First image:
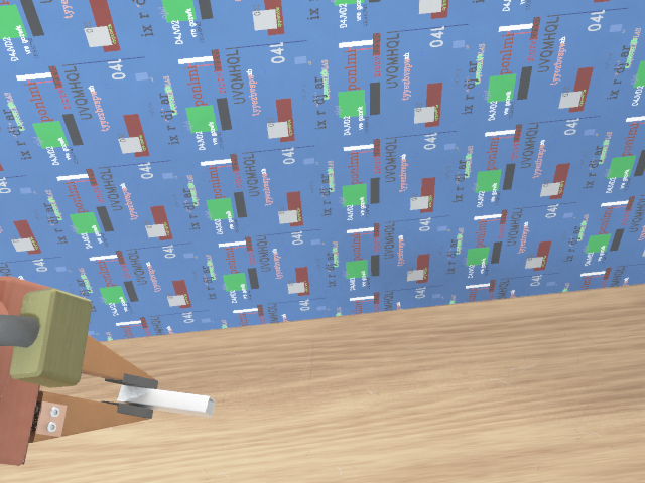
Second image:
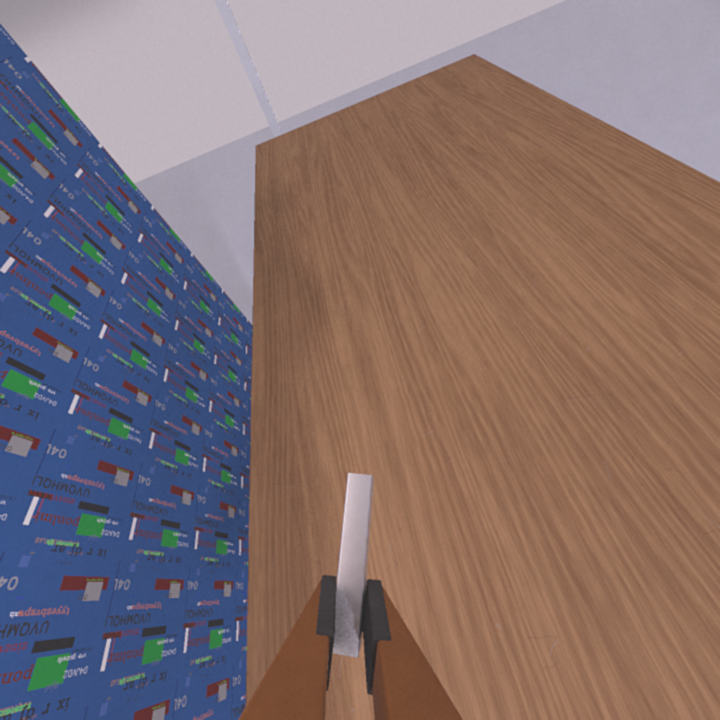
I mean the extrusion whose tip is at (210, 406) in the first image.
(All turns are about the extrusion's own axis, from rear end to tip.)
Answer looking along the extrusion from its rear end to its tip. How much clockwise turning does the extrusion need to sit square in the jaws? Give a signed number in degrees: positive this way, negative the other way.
11.8
